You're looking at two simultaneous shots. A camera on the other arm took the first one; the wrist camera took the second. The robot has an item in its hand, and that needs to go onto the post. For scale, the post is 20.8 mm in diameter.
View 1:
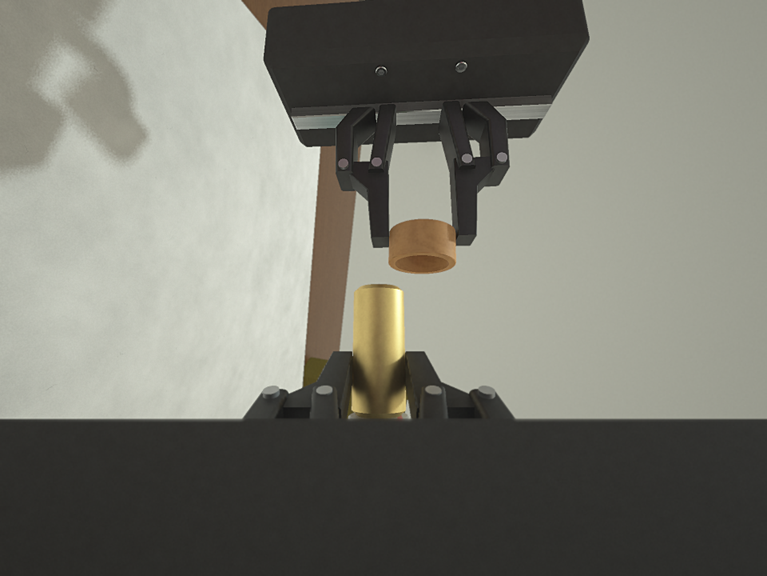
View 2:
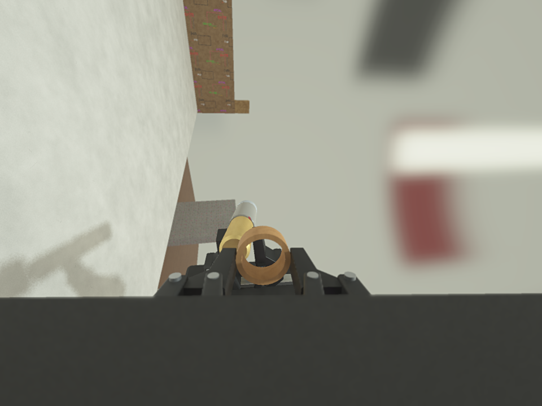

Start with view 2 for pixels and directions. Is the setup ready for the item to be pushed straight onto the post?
Not yet. Tilt the item's tail end 2 degrees left, pivoting on its leading end. Move the item 17.3 mm left and 9.4 mm to the far side. Then slide it straight on.

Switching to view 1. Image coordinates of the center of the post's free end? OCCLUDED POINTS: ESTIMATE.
x=378, y=288

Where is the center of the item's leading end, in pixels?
x=421, y=264

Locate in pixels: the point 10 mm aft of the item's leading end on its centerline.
x=421, y=243

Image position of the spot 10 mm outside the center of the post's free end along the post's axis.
x=378, y=265

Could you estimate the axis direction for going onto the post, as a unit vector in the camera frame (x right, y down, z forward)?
[0.00, 0.97, -0.23]

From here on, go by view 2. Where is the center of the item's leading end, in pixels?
x=262, y=249

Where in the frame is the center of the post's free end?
x=234, y=250

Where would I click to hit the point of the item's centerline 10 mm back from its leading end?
x=263, y=256

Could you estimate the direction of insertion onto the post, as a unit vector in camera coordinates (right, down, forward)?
[-0.02, -0.21, 0.98]

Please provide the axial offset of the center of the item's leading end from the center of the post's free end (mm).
12.1

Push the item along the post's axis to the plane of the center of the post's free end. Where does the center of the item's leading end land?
x=262, y=241

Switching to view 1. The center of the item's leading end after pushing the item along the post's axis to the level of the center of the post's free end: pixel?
x=422, y=291

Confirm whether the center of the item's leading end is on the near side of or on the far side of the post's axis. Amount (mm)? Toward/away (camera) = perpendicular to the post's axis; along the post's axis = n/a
6.6 mm to the far side

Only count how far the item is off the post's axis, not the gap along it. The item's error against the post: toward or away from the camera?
Away

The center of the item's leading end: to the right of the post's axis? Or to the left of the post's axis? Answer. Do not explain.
Right

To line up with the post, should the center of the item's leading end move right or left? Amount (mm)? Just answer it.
18.5 mm left
